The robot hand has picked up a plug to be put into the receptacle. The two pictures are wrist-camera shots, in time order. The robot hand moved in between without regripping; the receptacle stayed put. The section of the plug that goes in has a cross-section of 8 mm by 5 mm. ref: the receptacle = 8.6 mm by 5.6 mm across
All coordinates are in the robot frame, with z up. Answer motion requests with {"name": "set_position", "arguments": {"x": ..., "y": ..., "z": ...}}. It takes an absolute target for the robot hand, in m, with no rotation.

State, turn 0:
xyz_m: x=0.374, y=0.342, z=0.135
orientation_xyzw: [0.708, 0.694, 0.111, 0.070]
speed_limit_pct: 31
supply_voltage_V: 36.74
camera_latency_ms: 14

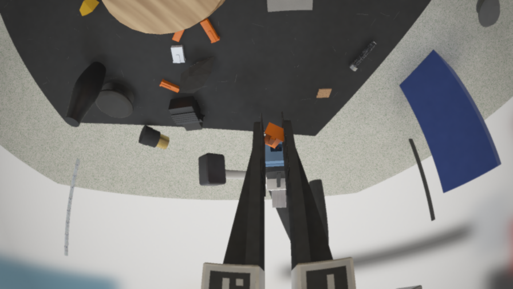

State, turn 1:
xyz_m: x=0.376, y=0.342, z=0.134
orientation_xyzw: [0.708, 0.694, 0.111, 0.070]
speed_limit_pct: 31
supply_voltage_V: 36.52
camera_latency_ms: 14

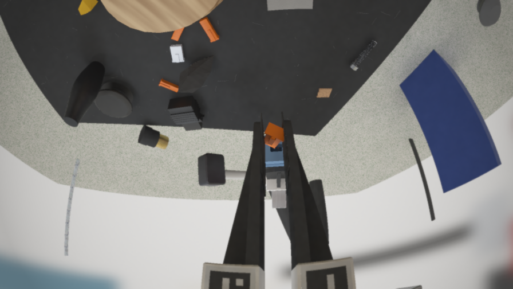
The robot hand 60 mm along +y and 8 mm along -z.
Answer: {"name": "set_position", "arguments": {"x": 0.376, "y": 0.402, "z": 0.126}}
